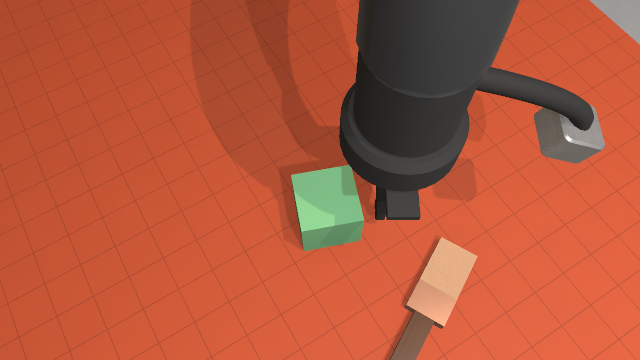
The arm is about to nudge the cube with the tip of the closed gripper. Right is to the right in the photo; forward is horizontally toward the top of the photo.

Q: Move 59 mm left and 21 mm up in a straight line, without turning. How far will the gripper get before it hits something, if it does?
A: About 15 mm
